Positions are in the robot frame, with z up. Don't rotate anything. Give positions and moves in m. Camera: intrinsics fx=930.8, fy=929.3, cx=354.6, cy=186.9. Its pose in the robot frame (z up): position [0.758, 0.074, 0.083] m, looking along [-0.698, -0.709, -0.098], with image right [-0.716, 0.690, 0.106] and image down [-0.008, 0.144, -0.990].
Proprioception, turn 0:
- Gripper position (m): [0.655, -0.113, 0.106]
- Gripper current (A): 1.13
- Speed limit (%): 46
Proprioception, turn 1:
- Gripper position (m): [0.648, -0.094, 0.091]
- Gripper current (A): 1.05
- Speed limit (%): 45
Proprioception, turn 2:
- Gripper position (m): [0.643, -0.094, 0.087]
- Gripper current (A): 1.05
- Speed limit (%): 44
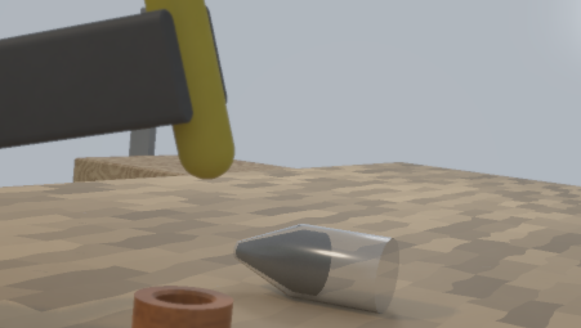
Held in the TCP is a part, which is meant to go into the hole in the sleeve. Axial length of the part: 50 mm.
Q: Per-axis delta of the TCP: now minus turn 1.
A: [-0.005, 0.000, -0.004]
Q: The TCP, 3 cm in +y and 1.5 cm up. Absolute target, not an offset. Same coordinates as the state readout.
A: [0.643, -0.064, 0.102]
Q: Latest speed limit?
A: 44%
